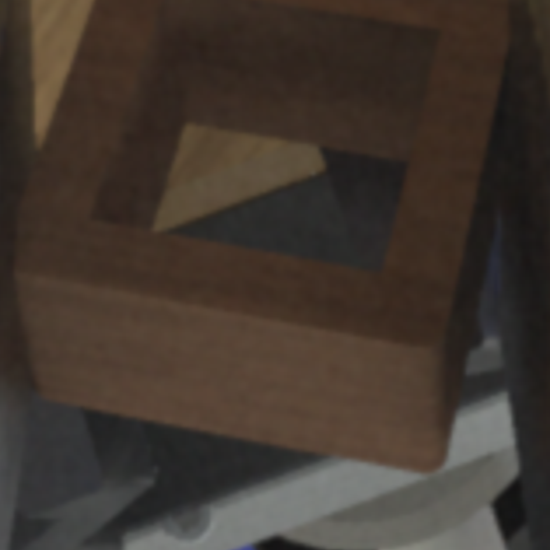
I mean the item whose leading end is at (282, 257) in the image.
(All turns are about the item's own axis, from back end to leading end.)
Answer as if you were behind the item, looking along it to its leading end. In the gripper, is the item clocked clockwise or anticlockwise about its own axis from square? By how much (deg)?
14 deg clockwise
